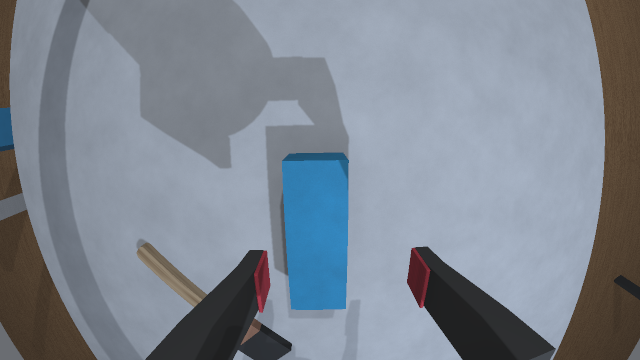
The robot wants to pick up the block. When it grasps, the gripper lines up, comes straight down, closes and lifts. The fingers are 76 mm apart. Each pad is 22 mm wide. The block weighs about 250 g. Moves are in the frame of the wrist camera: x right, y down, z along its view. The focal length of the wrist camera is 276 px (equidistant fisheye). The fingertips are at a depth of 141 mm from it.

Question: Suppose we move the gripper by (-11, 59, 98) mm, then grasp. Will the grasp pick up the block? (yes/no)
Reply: yes

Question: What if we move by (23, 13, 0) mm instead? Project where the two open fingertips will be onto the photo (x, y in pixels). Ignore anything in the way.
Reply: (311, 291) and (444, 283)

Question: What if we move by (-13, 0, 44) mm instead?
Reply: (261, 248) and (371, 247)
